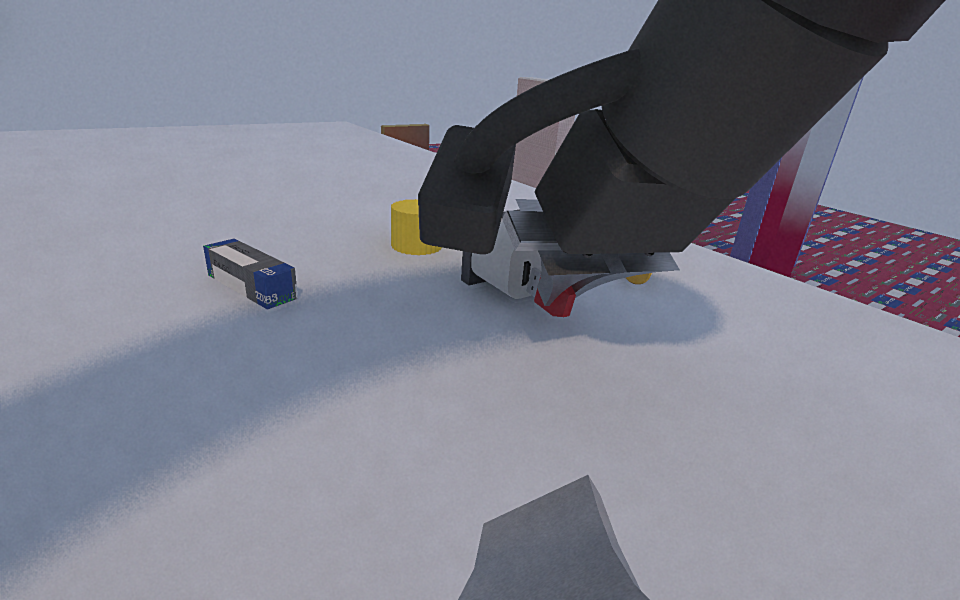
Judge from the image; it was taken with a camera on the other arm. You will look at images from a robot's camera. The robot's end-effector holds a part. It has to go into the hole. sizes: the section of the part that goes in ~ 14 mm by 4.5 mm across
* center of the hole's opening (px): [526, 273]
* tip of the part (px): [532, 279]
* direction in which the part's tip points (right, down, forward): [-0.54, -0.47, 0.70]
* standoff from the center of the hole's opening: 4.3 mm
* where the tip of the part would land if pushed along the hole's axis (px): [526, 276]
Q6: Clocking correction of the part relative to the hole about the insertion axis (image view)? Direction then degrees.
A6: CCW 6 deg
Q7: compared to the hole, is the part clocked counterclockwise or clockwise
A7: clockwise
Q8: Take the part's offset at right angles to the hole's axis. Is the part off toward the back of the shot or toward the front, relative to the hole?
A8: Toward the back
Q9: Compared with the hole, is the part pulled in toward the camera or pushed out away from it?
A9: Pushed out
